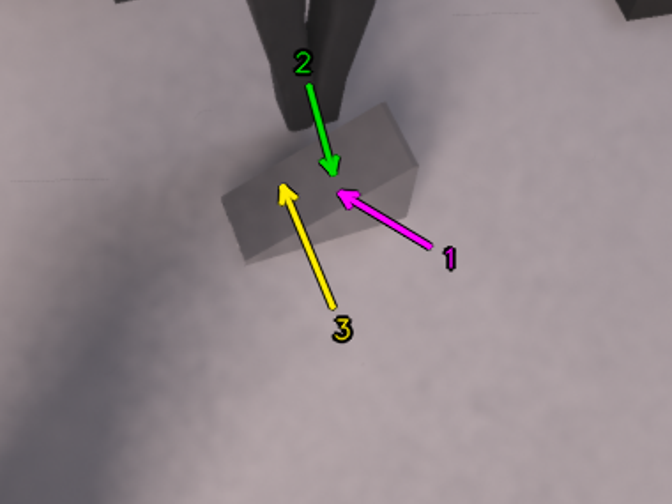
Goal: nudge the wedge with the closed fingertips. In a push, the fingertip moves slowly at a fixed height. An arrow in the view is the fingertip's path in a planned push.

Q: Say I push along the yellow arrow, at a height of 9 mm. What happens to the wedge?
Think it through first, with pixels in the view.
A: The push goes from [332, 307] to [283, 187].
In the view, it goes mostly up.
The center of mass is at [336, 186].
The push's line passes left of the center of mass.
Pushing up, left of the center of mass, turns it clockwise.
Answer: It slides, and turns clockwise by about 50° (seen from above).
